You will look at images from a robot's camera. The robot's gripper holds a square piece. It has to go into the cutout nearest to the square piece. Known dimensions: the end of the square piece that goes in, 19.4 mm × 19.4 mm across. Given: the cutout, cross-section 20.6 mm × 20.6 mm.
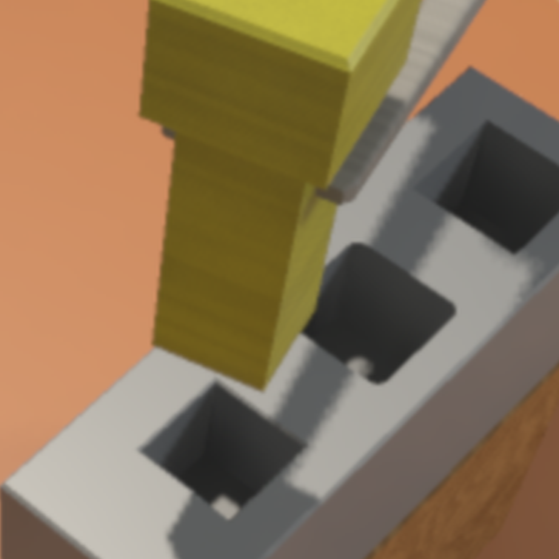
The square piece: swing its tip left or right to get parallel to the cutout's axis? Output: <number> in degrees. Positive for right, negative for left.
0
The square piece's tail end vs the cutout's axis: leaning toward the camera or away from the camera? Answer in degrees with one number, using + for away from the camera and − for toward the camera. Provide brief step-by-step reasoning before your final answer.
If it were straight, the square piece would be seen about 38° from end-on
It's seen about 41° from end-on
Its tail end leans 41 - 38 = 3° away from the camera, so its tip points toward the camera
Answer: 3
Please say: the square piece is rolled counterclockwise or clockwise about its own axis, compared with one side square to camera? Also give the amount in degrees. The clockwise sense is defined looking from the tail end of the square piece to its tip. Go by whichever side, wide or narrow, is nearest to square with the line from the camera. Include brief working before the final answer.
Across its tip, its midline runs from [178, 304] to [289, 350]
Square to the camera, that would run from [173, 318] to [294, 336]
So it's rolled about 18° clockwise
Answer: Clockwise, 18 degrees
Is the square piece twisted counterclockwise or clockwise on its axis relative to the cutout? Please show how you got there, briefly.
Across its tip, its midline runs from [178, 304] to [289, 350]
Matched to the cutout, that would run from [187, 294] to [281, 360]
So it's rolled about 14° counterclockwise
Answer: Counterclockwise
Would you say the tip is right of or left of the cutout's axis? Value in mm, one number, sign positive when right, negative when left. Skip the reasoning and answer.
-1.6
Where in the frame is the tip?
[233, 327]
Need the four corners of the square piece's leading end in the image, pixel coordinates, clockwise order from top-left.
[205, 264], [314, 309], [263, 393], [151, 345]
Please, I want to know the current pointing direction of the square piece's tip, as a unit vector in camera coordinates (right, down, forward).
[-0.01, 0.50, 0.87]
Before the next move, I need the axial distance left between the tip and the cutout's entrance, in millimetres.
33.6 mm
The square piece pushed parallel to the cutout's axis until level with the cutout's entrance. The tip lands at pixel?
[213, 446]
